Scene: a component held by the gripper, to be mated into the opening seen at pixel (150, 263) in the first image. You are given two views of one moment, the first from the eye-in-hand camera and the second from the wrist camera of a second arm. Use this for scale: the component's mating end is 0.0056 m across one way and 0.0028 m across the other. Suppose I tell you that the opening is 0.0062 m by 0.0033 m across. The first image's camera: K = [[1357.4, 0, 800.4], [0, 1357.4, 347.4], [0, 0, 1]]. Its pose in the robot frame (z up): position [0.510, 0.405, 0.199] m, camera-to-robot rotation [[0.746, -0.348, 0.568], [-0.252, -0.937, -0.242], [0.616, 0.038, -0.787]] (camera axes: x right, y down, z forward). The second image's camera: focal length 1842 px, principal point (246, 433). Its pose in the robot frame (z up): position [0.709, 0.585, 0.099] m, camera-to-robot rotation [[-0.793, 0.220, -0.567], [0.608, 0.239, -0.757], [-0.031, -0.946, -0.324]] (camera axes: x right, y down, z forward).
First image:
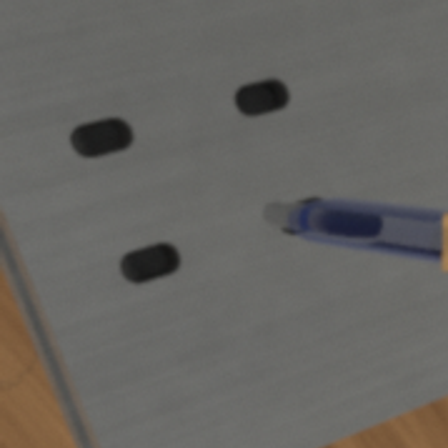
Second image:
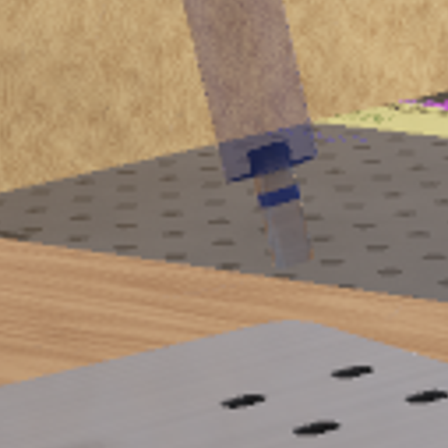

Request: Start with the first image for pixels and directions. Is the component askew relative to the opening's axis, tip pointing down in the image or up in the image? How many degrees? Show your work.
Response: Tip at (285, 214)
30 mm back along its center line: (435, 234)
If it were straight, that would be at (383, 201)
The difference has a component of 31.1 px down in the image
At about 10.25 px/mm, that's 31.1 / 10.25 = 3.0 mm
Its tail end leans asin(3.0 / 30) = 6° that way, so its tip points up in the image
Answer: up, 6°
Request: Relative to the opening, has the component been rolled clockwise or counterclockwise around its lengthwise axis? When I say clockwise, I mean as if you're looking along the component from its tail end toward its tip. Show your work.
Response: Across its tip, its midline runs from (284, 226) to (285, 202)
Matched to the opening, that would run from (288, 225) to (281, 202)
So it's rolled about 18° clockwise
Answer: clockwise
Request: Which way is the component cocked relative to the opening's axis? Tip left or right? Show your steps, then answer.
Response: Tip at (285, 214)
30 mm back along its center line: (435, 234)
If it were straight, that would be at (383, 201)
The difference has a component of 53.5 px right
At about 9.86 px/mm, that's 53.5 / 9.86 = 5.4 mm
Its tail end leans asin(5.4 / 30) = 10° that way, so its tip points left
Answer: left
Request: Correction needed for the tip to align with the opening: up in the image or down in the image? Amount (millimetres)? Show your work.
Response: Tip at (285, 214), opening at (150, 263)
Gap along the axis ≈ 17.9 mm
Pushed straight in, it lands at (239, 219)
Its miss has a component of 44.6 px up in the image
Scale that way ≈ 8.22 px/mm
Offset = 44.6 / 8.22 = 5.4 mm
Answer: down, 5.4 mm
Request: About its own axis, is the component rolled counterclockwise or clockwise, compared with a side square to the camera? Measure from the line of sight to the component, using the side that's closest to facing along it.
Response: counterclockwise
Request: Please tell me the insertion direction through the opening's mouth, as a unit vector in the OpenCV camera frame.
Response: [-0.62, -0.04, 0.79]
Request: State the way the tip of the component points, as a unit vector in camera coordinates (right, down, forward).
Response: [-0.75, -0.13, 0.65]
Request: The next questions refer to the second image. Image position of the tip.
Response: (294, 263)
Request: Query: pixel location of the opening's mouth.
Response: (352, 372)
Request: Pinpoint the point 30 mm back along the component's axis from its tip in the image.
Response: (241, 38)
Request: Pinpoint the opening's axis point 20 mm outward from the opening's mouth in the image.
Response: (350, 231)
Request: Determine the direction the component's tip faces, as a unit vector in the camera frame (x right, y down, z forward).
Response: [0.23, 0.93, 0.28]
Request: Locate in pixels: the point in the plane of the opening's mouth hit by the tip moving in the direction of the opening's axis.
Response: (297, 392)
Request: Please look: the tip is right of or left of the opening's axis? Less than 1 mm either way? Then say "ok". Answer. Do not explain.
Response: left
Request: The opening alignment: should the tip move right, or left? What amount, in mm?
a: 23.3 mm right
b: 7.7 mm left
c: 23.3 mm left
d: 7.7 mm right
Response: d
